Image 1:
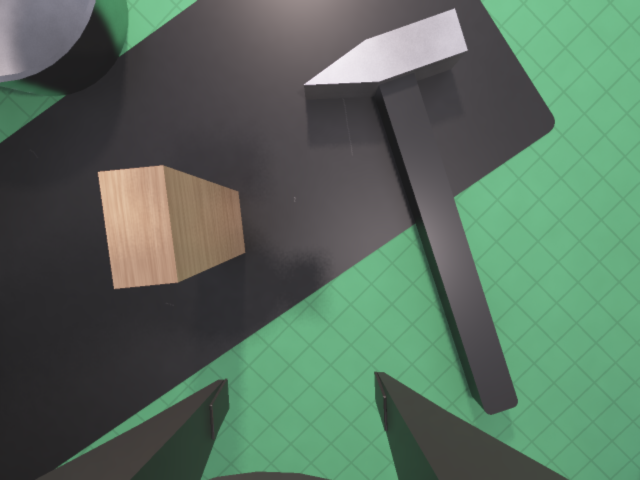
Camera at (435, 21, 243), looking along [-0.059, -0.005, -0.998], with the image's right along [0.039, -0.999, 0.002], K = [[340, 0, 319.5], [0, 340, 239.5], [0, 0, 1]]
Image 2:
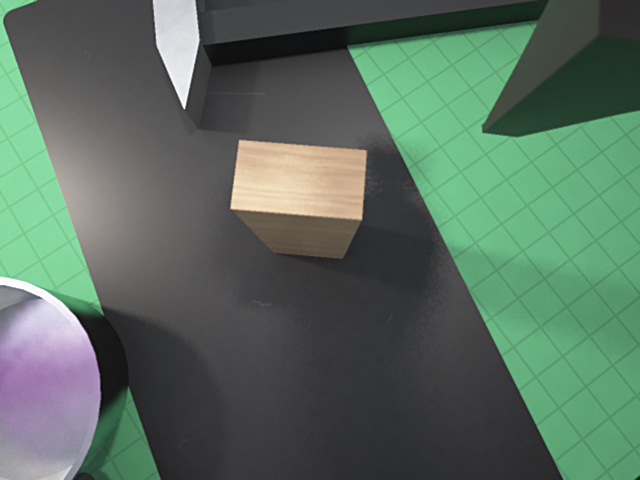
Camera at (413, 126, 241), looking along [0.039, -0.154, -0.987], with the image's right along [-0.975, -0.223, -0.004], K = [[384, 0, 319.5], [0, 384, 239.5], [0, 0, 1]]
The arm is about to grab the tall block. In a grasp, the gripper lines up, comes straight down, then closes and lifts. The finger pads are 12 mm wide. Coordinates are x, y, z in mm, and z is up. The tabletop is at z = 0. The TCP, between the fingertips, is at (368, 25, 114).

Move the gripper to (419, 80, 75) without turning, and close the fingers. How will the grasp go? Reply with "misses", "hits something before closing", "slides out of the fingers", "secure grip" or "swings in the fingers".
secure grip
